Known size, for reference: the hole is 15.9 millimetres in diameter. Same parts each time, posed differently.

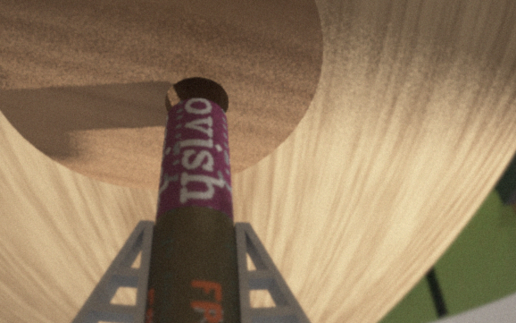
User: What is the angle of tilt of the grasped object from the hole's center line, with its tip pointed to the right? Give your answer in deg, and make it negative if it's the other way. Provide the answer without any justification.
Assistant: 0.0
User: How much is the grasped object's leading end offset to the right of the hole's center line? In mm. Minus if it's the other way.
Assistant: 0.0
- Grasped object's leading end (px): [196, 121]

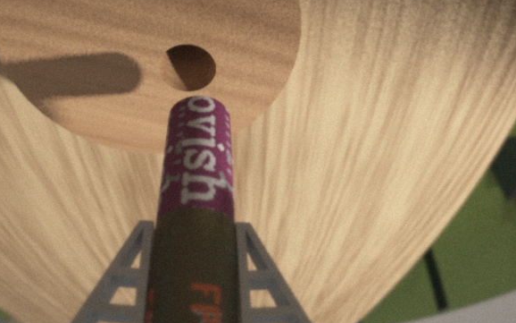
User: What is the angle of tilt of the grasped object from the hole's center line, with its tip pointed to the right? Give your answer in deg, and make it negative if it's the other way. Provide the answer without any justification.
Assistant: -0.4
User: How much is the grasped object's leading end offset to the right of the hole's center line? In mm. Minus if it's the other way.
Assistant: 4.0
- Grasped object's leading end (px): [199, 118]

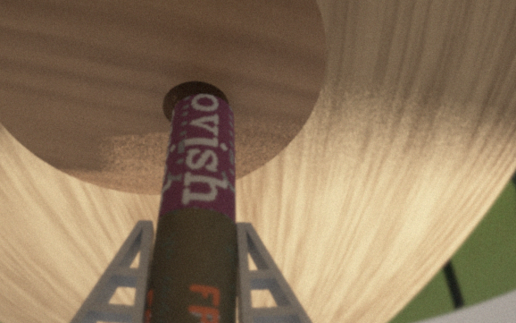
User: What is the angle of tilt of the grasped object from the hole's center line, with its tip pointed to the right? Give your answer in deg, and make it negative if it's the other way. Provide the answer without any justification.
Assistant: 1.5
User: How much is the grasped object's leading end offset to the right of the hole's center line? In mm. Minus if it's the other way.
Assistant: 1.8
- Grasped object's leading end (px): [203, 116]
